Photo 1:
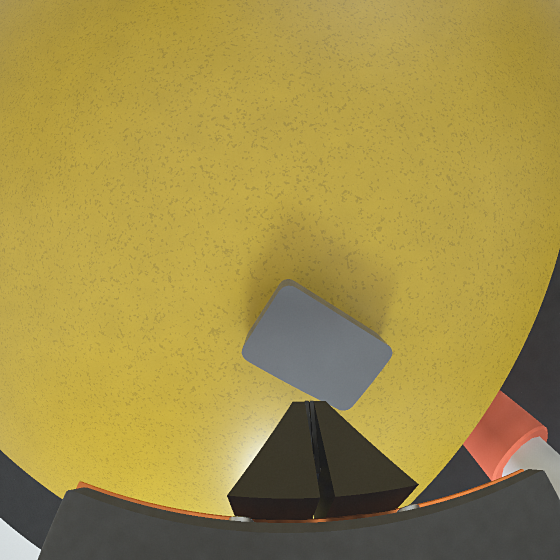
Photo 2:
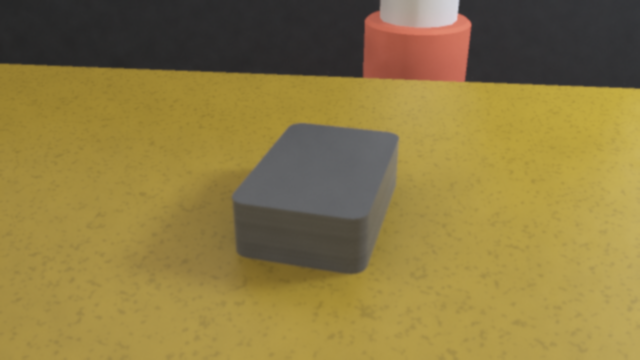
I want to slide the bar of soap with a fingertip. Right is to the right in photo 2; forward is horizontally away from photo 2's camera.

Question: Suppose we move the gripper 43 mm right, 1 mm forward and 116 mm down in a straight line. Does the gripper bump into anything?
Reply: Yes.
